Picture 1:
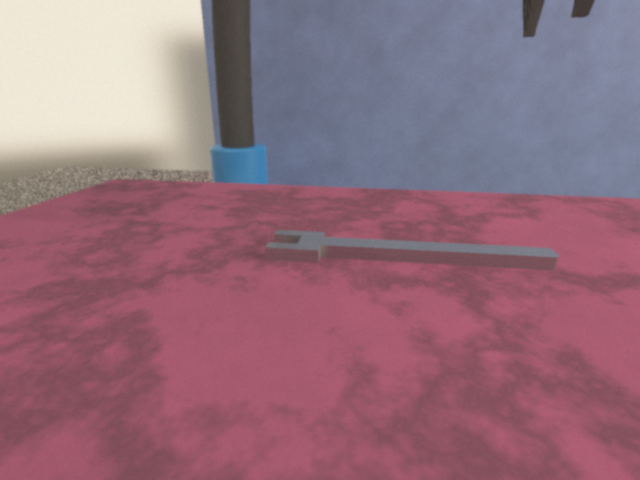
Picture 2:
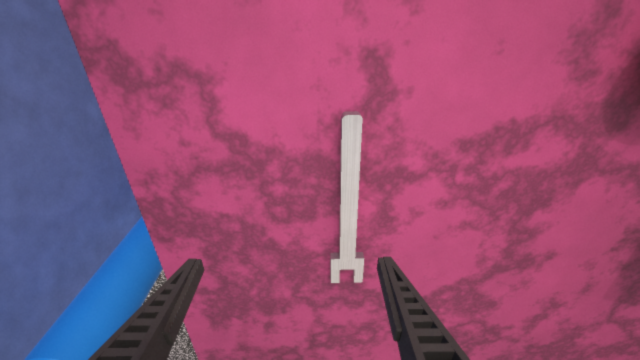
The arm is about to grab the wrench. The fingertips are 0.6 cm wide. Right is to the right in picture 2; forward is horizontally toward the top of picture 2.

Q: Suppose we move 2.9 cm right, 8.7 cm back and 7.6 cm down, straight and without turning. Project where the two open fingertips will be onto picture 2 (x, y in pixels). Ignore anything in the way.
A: (298, 269) and (386, 268)

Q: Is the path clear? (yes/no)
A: yes
